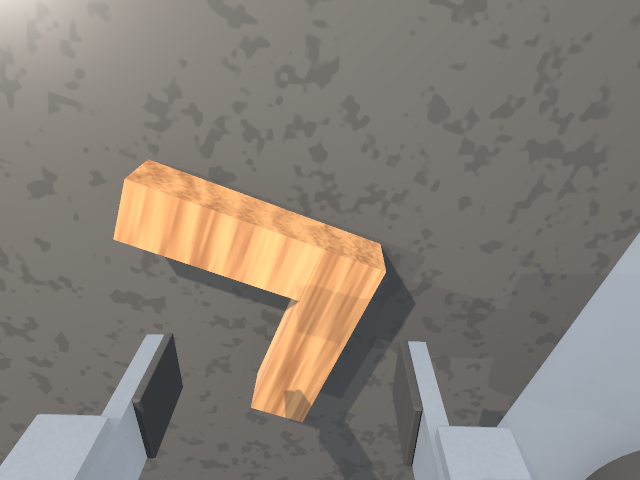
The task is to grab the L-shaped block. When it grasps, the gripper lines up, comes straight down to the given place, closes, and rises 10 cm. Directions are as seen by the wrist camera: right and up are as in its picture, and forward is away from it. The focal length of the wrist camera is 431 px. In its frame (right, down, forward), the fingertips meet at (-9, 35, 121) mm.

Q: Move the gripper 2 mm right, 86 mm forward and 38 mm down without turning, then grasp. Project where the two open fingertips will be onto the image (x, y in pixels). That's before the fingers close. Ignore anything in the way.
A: (242, 389) and (368, 393)

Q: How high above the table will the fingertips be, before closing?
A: 3 mm

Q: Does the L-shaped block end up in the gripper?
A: Yes.
